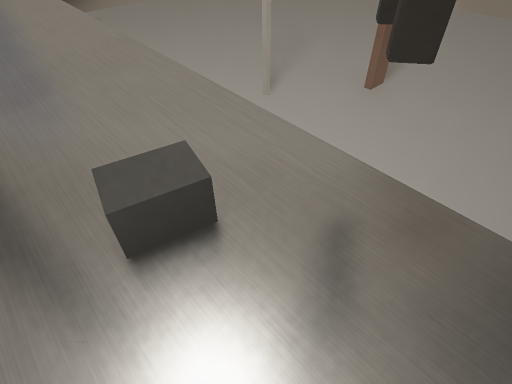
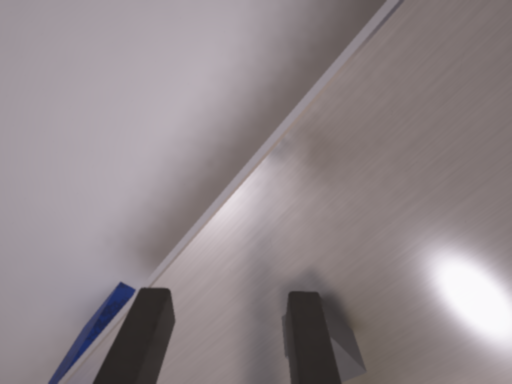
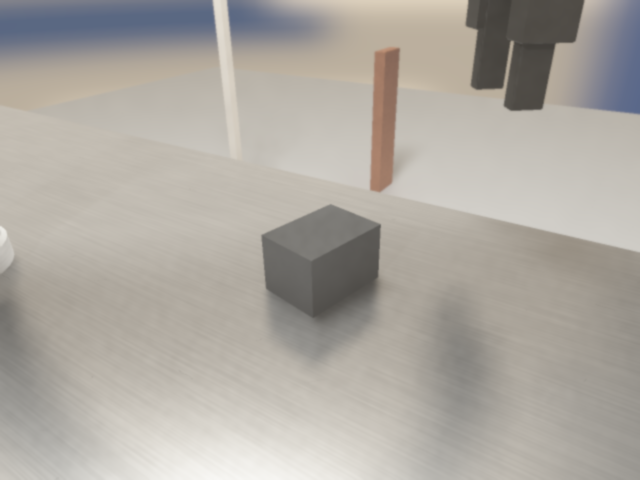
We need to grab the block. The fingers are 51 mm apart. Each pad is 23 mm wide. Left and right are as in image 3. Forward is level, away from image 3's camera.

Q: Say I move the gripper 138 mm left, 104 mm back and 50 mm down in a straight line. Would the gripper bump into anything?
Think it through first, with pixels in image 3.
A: Path of the gripper's tip: [503, 97] to [316, 225]
Height above the table: 102 mm to 52 mm
Nothing is in the way.
Answer: No
